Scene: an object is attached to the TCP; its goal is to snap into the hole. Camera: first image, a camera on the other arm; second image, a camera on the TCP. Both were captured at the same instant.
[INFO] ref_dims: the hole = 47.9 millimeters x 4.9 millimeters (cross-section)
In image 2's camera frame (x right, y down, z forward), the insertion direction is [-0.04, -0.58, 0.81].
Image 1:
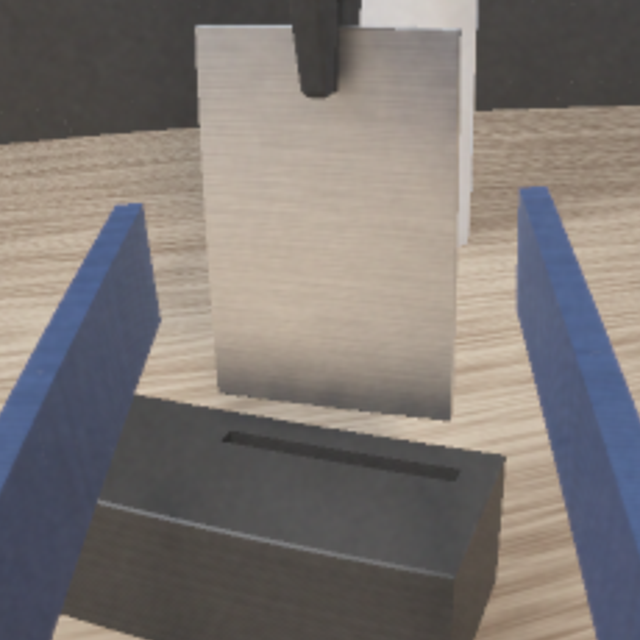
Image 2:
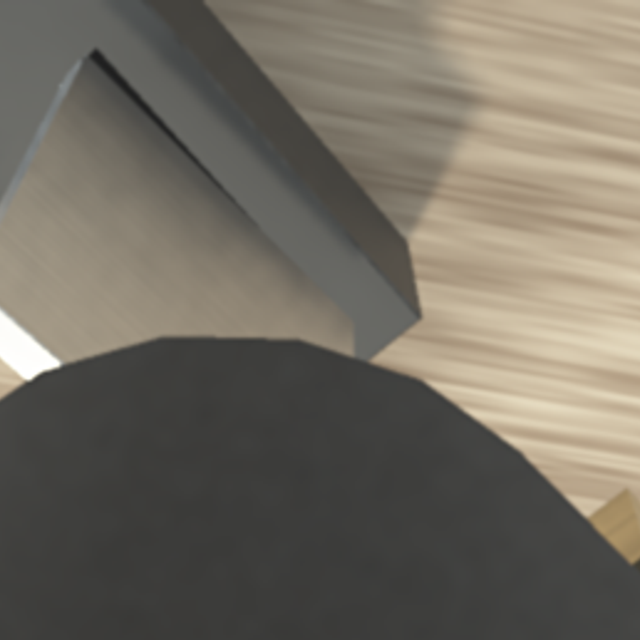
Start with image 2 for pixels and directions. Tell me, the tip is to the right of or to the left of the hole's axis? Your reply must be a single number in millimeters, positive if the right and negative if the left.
+0.4
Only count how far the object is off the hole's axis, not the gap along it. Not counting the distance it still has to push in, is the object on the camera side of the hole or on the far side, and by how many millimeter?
On the camera side, 3.3 mm.
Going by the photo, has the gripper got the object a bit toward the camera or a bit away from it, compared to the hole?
A bit toward the camera, 3.3 mm.
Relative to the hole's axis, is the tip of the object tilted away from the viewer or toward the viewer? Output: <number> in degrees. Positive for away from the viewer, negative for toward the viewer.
-0.9
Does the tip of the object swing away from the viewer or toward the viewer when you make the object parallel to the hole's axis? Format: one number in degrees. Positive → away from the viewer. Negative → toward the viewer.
+0.9
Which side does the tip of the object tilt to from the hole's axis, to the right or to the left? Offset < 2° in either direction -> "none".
none
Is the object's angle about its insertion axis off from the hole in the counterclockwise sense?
Yes.
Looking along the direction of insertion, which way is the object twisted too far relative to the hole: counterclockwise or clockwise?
counterclockwise
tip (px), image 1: x=332, y=404
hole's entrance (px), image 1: x=337, y=455
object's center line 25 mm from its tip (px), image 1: x=329, y=282
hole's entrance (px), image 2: x=213, y=203
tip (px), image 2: x=217, y=203
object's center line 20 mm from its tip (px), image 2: x=206, y=262
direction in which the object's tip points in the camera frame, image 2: [-0.01, -0.59, 0.81]
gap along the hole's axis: 9.6 mm
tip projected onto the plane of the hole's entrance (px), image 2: x=219, y=179
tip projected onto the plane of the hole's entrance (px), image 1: x=333, y=447
